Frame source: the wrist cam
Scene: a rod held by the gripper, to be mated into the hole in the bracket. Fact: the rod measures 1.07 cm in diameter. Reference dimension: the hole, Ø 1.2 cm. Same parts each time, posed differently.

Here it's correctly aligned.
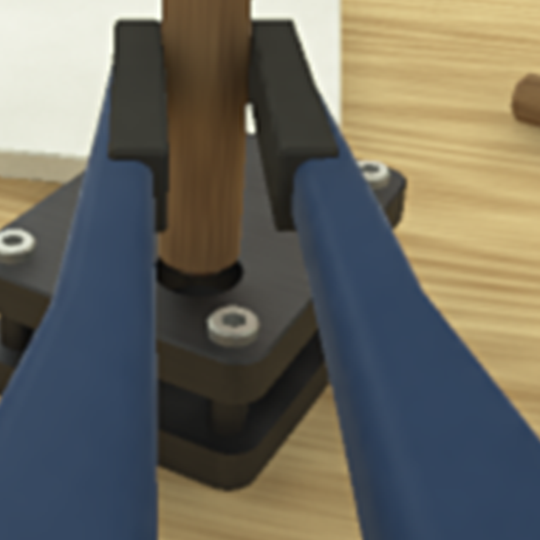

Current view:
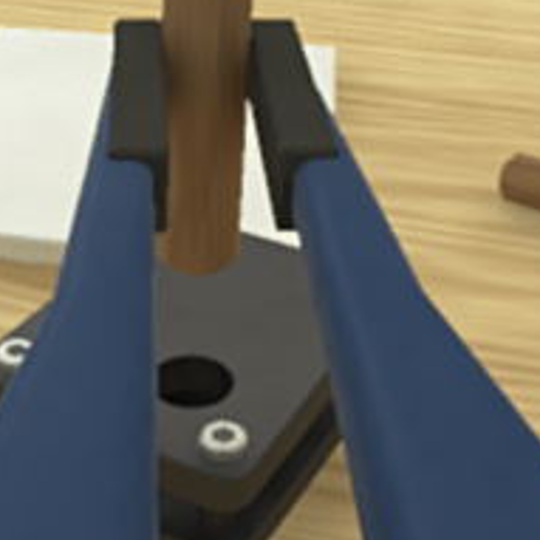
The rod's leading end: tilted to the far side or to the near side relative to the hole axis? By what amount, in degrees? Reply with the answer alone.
0°
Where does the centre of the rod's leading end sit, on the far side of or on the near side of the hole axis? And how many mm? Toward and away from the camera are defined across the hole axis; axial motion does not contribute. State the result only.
0 mm
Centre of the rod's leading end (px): [197, 260]

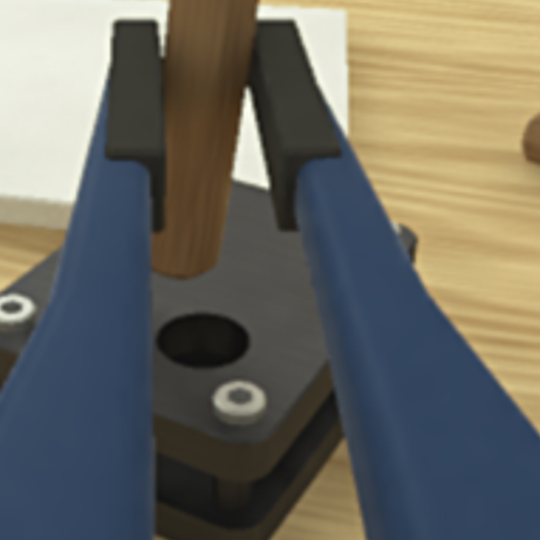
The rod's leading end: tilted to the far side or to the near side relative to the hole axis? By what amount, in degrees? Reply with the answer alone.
4° to the near side
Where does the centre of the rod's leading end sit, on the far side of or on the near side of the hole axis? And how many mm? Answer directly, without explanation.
6 mm to the far side
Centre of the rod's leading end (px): [176, 265]

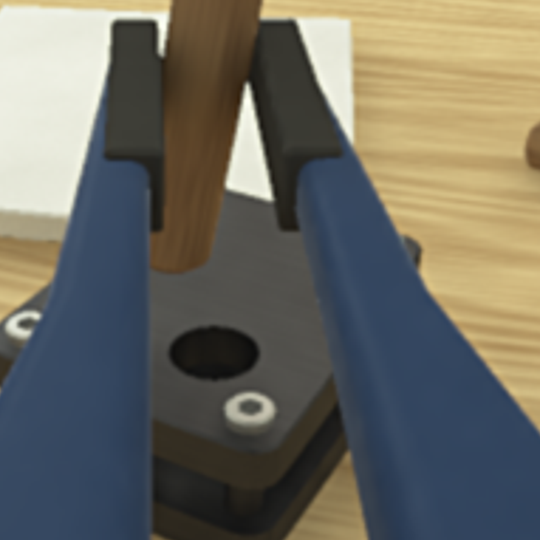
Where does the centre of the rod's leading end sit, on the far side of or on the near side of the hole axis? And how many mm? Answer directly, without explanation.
5 mm to the far side
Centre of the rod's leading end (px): [168, 258]
